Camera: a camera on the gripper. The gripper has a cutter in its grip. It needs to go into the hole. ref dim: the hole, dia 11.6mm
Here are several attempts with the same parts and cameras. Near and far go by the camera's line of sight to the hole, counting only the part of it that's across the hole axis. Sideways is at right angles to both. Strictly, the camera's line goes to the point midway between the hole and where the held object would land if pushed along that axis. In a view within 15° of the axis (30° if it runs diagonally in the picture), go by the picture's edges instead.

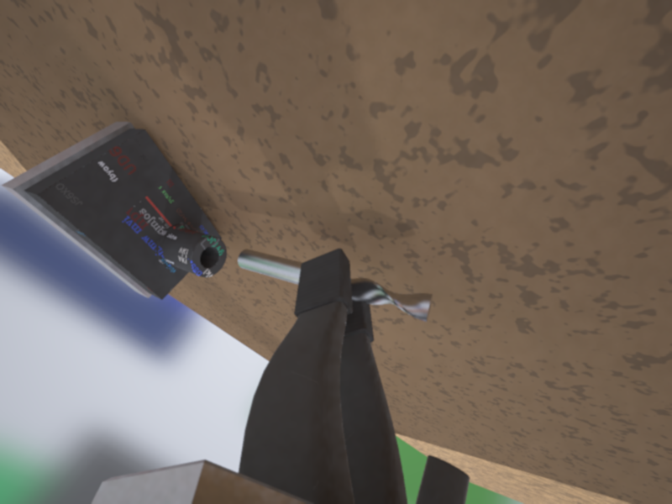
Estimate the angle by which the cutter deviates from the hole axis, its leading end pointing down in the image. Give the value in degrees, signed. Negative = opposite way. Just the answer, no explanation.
+2

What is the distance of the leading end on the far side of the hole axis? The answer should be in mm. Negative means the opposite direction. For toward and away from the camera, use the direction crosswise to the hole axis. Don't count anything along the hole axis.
+2.3
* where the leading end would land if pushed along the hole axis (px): (217, 249)
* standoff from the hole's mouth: 20.1 mm

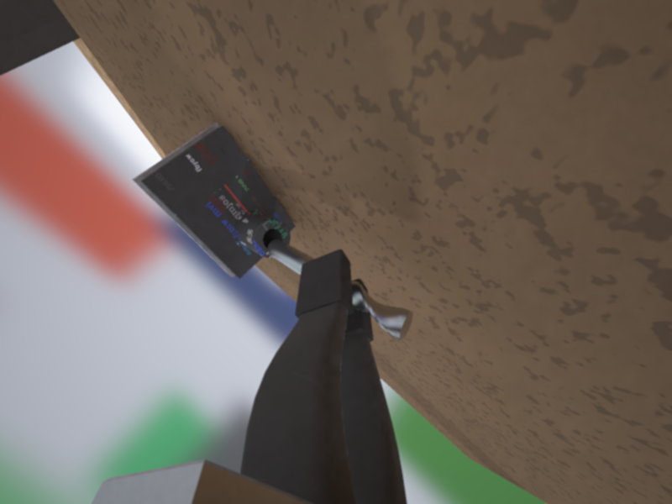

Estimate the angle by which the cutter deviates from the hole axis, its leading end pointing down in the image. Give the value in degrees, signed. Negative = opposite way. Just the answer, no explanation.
-3

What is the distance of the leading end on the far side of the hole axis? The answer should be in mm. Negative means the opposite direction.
+2.7
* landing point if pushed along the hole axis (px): (274, 246)
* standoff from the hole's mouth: 1.6 mm

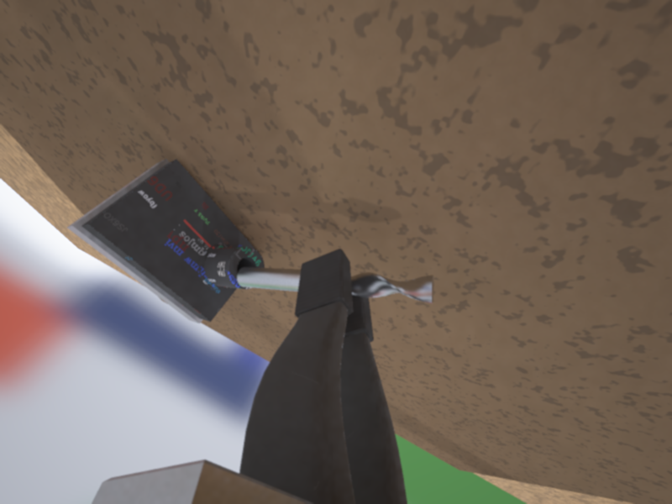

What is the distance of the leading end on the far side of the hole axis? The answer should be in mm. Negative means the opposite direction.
-3.5
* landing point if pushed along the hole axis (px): (240, 276)
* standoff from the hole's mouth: 2.4 mm
